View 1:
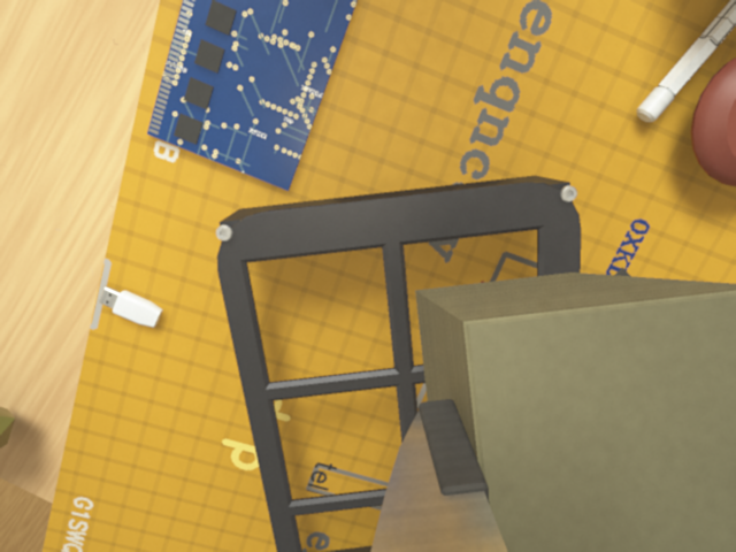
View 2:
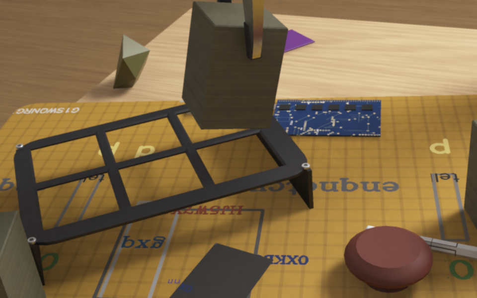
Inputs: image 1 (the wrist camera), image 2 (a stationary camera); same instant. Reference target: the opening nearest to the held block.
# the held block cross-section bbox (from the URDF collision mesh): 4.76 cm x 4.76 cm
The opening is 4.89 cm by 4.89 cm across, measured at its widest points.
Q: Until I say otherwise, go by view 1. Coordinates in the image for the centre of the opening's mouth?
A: (474, 302)
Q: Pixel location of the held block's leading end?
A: (501, 359)
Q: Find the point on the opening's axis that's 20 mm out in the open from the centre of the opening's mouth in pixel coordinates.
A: (490, 322)
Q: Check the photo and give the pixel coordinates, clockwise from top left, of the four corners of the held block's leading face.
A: (417, 292), (569, 274), (584, 424), (434, 442)
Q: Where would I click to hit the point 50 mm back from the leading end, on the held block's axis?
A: (577, 415)
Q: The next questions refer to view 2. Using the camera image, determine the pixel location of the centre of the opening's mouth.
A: (238, 155)
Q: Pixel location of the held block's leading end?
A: (224, 113)
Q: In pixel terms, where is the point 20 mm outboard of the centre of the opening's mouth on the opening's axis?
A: (235, 131)
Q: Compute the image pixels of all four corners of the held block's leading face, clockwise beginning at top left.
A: (182, 99), (245, 99), (268, 128), (201, 129)
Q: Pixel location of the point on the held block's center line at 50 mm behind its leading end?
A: (235, 42)
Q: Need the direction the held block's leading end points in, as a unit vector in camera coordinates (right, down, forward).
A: [-0.14, 0.88, 0.45]
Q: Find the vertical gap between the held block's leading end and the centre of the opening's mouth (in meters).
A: 0.0347 m
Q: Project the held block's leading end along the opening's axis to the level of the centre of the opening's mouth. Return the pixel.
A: (229, 156)
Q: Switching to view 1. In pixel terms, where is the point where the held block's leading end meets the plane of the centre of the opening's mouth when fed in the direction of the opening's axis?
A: (471, 316)
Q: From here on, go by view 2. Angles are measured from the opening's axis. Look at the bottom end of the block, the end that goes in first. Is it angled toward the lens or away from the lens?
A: toward
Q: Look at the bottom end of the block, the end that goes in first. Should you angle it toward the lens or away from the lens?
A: away
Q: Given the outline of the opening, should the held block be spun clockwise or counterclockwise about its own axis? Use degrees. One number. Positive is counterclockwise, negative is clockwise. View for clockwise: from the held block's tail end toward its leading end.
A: -0.1
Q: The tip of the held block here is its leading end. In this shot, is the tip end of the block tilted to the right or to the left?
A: It's tilted to the left.
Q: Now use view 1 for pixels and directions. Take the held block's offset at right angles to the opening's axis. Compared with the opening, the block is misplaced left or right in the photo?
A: Left
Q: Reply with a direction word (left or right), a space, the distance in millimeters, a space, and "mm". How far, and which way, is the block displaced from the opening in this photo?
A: left 0.7 mm
